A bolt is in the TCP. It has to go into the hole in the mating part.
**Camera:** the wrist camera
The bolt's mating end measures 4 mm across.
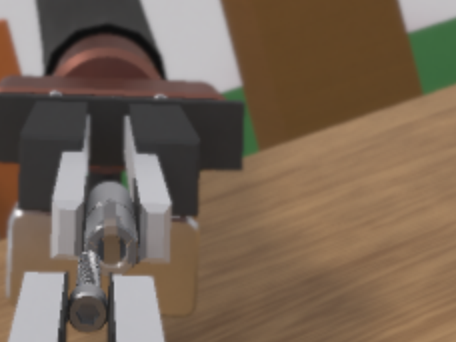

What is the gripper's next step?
Shift the bolt 4.0 mm right. Then slide it straight in.

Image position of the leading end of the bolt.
(89, 261)

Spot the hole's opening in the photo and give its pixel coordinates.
(111, 251)

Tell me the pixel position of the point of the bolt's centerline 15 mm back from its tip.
(88, 293)

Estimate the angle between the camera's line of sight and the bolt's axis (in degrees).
18.4

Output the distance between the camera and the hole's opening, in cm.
16.6 cm

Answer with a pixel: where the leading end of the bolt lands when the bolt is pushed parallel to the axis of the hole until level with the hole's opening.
(89, 250)
